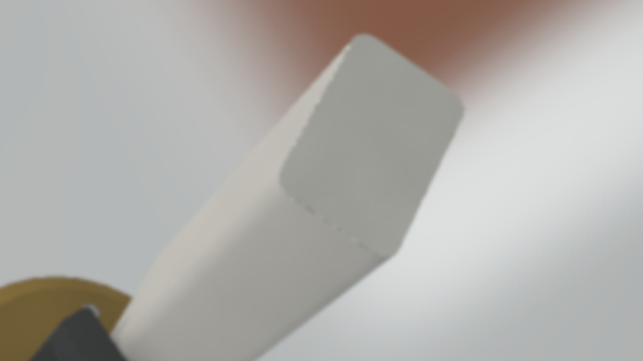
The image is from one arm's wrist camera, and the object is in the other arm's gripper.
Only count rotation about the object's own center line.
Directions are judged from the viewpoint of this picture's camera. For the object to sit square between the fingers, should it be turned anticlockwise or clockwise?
clockwise
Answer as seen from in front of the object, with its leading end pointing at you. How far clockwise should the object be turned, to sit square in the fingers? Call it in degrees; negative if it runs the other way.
24
